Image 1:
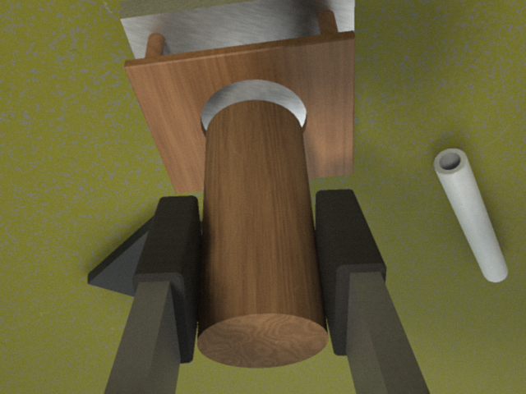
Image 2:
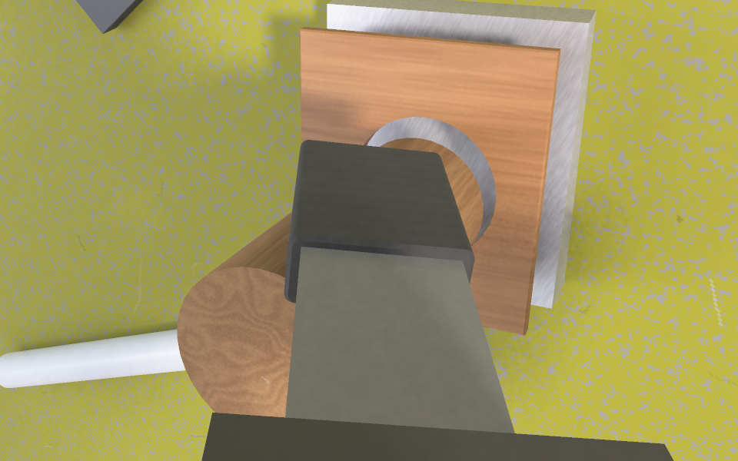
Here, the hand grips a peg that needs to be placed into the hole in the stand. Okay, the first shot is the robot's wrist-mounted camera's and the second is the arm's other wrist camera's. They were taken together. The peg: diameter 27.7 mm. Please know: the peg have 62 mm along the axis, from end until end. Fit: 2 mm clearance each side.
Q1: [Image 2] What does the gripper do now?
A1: It's lined up and straight, so slide it straight in.
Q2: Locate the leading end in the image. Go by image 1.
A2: (254, 137)
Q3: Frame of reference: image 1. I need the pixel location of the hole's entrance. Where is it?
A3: (254, 122)
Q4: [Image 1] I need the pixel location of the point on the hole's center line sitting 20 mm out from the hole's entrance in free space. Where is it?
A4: (256, 172)
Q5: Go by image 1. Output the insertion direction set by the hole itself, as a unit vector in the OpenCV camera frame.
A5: [-0.05, -0.78, 0.63]
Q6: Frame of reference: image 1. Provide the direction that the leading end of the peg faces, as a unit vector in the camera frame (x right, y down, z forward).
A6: [-0.04, -0.78, 0.63]
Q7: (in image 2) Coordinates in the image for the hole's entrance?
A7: (422, 190)
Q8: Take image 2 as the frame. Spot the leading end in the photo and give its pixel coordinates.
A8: (416, 203)
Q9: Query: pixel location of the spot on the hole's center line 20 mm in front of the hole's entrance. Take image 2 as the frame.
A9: (388, 224)
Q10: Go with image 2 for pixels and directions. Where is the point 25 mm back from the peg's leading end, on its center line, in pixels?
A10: (369, 252)
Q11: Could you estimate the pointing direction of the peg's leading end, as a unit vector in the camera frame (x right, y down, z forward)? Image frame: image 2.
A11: [0.38, -0.37, 0.85]
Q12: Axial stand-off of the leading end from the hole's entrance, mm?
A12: 7.6 mm
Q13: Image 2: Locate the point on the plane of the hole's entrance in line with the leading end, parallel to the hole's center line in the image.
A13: (428, 191)
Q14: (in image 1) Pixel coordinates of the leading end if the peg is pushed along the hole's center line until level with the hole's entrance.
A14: (253, 119)
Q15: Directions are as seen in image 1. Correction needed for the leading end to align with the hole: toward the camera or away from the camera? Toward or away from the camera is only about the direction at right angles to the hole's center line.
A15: Away
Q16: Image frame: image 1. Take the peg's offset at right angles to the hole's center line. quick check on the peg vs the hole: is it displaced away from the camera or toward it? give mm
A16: toward the camera, 1.4 mm
